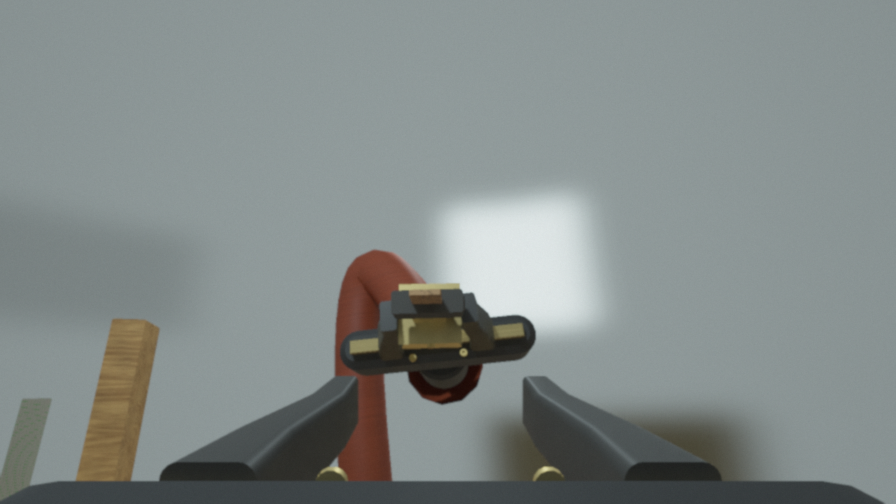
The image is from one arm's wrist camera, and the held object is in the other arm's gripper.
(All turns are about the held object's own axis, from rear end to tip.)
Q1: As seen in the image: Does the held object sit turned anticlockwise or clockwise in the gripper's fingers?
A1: clockwise
